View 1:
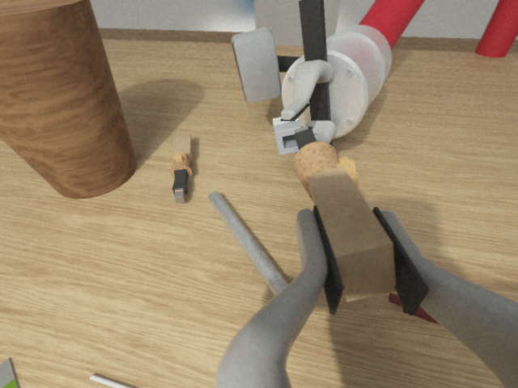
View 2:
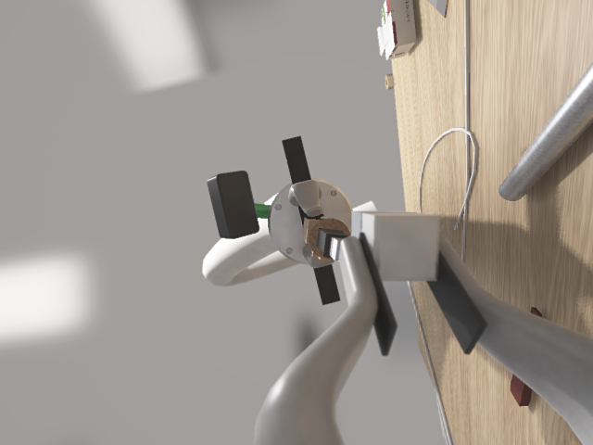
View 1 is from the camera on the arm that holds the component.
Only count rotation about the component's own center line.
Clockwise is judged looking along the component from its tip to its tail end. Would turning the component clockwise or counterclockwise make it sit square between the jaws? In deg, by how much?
21 degrees counterclockwise
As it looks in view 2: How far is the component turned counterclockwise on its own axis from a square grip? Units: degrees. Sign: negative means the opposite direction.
-21
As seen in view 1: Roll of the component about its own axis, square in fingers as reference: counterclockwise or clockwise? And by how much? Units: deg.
21 degrees counterclockwise
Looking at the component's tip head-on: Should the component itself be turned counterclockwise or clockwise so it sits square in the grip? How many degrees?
21 degrees counterclockwise
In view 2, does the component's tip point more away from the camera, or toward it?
toward
